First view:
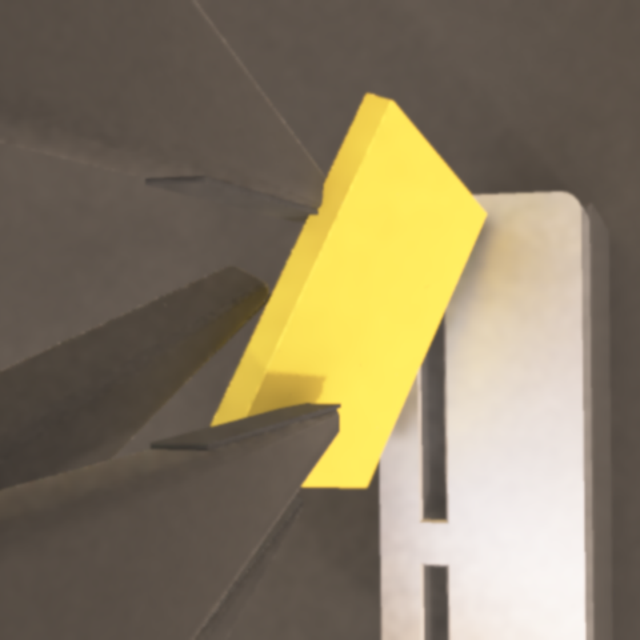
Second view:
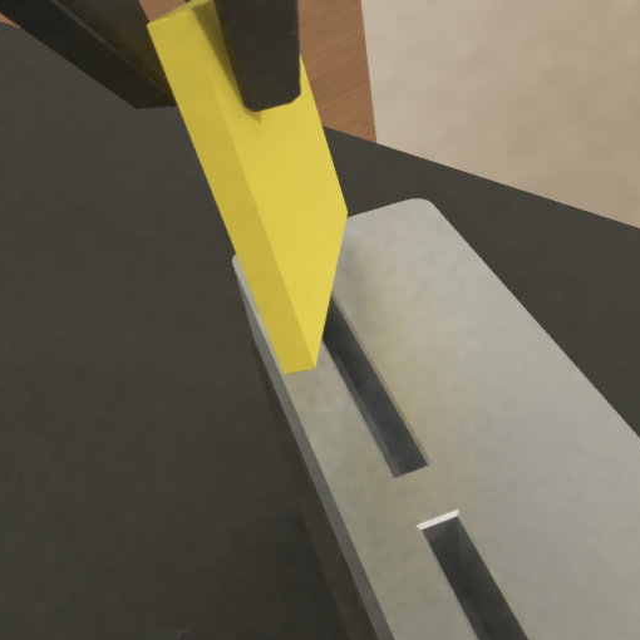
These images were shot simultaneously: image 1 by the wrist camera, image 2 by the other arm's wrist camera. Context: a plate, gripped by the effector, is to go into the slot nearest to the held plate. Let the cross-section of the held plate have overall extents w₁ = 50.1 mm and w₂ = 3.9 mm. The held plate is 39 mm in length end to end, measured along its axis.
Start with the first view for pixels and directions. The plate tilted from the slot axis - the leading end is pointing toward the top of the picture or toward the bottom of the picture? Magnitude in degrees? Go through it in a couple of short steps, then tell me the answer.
Leading end at (418, 343)
30 mm back along its center line: (331, 300)
If it were straight, that would be at (346, 354)
The difference has a component of 56.7 px toward the top of the picture
At about 7.67 px/mm, that's 56.7 / 7.67 = 7.4 mm
Its rear end leans asin(7.4 / 30) = 14° that way, so its leading end points toward the bottom of the picture
Answer: 14 degrees down
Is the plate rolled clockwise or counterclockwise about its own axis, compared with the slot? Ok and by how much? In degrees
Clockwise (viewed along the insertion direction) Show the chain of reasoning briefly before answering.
Across its leading end, its midline runs from (357, 482) to (477, 210)
Matched to the slot, that would run from (408, 495) to (428, 204)
So it's rolled about 21° clockwise
Answer: 21 degrees clockwise
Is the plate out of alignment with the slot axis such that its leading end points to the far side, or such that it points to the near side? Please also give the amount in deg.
2 degrees to the near side
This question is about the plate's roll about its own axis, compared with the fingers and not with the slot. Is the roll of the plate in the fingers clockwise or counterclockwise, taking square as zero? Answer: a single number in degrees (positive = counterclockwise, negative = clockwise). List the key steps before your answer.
Across its leading end, its midline runs from (357, 482) to (477, 210)
Square in the fingers, that would run from (406, 495) to (430, 204)
So it's rolled about 21° clockwise
Answer: -21
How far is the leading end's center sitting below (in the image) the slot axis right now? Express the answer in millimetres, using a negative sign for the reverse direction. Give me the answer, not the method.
-6.6
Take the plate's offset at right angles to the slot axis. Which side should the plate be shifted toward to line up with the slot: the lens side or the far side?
the far side
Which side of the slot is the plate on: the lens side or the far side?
the lens side
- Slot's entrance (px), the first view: (432, 379)
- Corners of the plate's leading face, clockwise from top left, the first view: (467, 207), (487, 214), (367, 487), (347, 477)
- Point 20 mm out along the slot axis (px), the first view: (393, 392)
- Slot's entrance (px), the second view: (343, 346)
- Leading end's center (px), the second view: (322, 279)
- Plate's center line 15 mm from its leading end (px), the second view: (289, 181)
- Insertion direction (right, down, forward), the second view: [0.11, 0.72, 0.69]
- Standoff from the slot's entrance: 7.6 mm
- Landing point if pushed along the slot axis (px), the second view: (329, 319)
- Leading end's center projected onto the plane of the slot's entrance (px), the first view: (432, 341)
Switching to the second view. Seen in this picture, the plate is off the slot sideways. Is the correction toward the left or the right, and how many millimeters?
Toward the right, 1.3 mm
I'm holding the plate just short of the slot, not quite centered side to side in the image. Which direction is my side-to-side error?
Leftward.
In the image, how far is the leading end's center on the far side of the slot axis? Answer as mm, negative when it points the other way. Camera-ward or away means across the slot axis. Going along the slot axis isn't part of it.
6.7
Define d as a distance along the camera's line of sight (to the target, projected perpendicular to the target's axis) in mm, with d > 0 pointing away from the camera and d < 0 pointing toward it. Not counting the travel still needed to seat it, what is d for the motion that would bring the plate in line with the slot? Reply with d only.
-6.7
